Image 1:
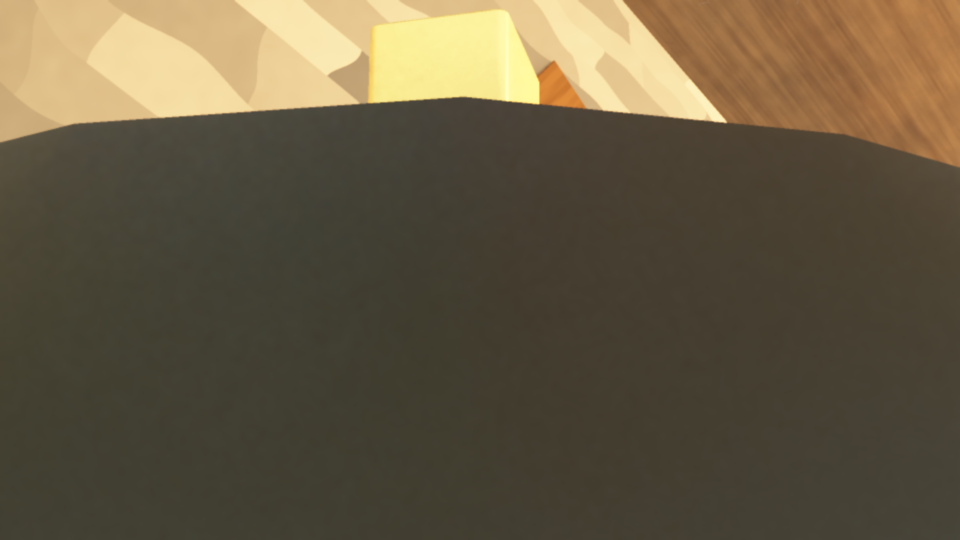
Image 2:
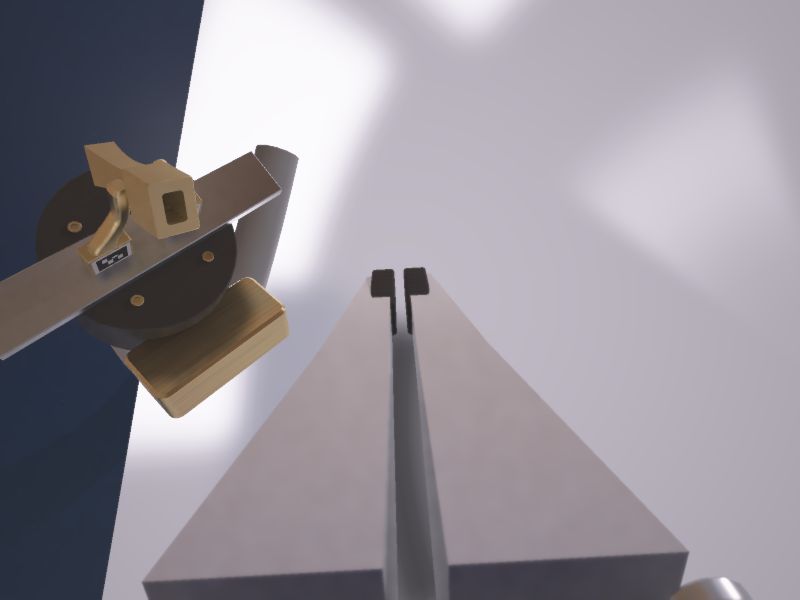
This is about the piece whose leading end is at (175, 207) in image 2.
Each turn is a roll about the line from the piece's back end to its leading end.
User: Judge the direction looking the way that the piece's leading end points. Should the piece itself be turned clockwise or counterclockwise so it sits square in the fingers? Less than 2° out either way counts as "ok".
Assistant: clockwise
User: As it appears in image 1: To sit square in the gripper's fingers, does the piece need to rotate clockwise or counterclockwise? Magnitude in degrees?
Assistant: clockwise, 16°
